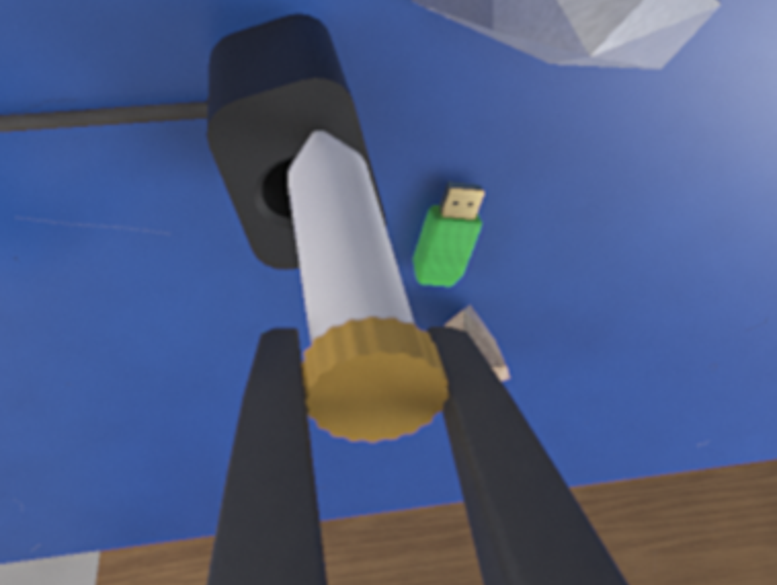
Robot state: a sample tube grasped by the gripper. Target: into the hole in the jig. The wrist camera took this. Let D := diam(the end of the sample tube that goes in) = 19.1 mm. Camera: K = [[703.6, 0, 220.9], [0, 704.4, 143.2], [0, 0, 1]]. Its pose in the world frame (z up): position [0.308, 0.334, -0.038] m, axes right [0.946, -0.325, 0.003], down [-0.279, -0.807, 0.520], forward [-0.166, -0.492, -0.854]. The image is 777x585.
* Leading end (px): [319, 138]
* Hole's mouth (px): [299, 193]
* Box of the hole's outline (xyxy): [261, 161, 336, 223]
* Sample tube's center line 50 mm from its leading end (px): [348, 271]
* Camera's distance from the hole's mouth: 19.7 cm
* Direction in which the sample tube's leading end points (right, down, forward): [0.00, -0.55, 0.83]
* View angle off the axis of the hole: 36 deg
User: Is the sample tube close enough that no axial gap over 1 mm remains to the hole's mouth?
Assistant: Yes
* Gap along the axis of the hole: 0.2 mm
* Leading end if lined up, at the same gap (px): [299, 194]
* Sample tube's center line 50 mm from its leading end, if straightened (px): [349, 264]
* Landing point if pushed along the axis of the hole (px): [319, 138]
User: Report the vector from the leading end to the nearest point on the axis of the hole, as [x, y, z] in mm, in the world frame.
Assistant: [-9.9, -15.5, 0.0]
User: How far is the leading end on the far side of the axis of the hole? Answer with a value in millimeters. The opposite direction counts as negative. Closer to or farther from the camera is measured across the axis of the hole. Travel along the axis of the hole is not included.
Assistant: -16.5
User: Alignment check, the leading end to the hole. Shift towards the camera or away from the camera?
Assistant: Away
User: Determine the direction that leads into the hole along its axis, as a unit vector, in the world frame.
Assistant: [0.00, 0.00, -1.00]
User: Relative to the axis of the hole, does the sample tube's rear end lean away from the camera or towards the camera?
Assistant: Away
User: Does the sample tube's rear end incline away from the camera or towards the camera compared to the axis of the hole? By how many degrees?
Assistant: Away, 2 deg
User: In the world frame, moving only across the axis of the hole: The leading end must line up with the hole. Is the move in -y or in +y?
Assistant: -y
